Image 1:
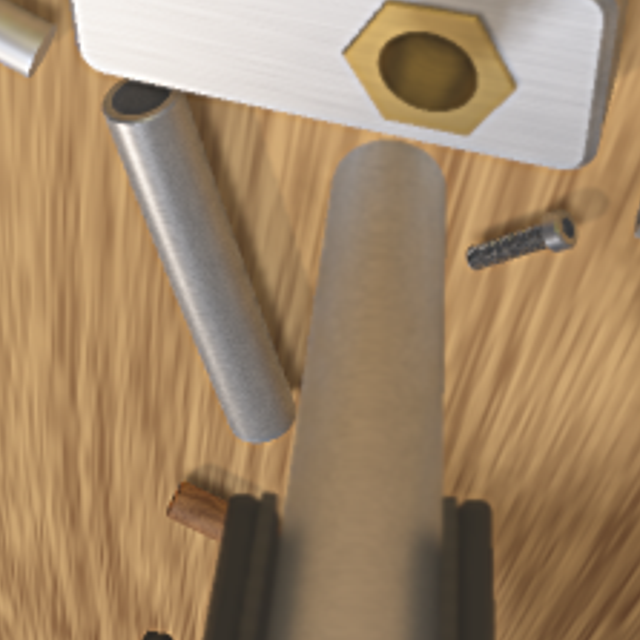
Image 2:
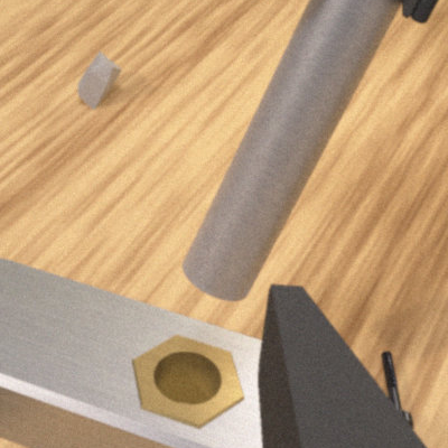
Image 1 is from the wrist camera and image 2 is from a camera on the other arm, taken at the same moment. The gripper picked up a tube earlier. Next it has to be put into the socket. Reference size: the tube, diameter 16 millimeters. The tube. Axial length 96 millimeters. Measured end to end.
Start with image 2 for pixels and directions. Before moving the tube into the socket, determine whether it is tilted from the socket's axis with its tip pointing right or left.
Left
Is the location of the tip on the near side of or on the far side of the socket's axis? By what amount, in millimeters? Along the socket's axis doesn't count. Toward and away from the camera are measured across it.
Far side, 3.5 mm
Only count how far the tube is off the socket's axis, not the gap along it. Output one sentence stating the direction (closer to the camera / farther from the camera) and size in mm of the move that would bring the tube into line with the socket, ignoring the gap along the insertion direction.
Move it 3.5 mm closer to the camera.
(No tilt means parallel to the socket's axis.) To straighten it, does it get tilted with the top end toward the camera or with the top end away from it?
Top toward
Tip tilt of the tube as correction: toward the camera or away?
As correction, the tip should be tilted 13° away from the camera.
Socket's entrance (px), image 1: [427, 72]
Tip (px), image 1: [388, 189]
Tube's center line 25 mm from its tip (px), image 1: [380, 290]
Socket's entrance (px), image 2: [187, 377]
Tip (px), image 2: [215, 277]
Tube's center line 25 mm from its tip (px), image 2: [262, 185]
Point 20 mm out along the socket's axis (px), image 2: [195, 319]
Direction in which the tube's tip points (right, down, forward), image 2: [-0.36, 0.82, 0.45]
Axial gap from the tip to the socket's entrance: 30.3 mm
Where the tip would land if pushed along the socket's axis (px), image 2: [202, 368]
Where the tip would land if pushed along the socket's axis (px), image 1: [442, 55]
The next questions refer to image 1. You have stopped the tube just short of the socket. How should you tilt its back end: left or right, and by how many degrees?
Left, 9°
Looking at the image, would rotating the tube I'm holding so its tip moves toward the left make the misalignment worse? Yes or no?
Yes
